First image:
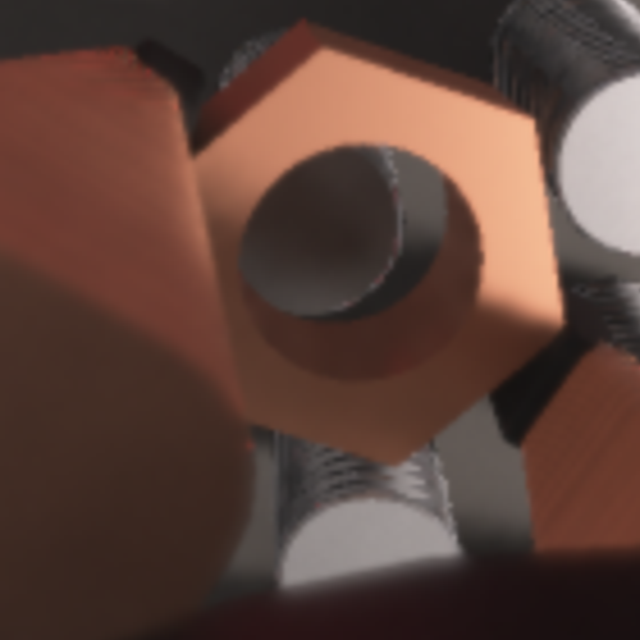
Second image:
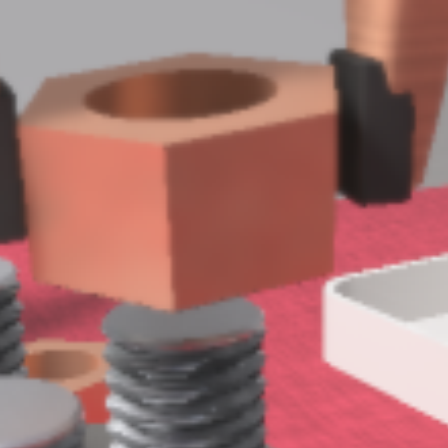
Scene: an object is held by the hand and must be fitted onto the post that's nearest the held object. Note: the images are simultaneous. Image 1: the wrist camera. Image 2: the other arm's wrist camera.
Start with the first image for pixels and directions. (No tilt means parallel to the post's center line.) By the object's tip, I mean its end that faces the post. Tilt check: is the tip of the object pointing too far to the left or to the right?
left
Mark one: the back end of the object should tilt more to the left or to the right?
left
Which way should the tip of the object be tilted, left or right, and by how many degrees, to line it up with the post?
Right, 5 degrees
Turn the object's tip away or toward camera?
toward
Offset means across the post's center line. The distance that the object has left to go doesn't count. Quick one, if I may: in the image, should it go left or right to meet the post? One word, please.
left
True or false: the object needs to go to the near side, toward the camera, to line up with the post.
False
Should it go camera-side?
No.
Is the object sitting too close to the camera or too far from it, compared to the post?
Too close
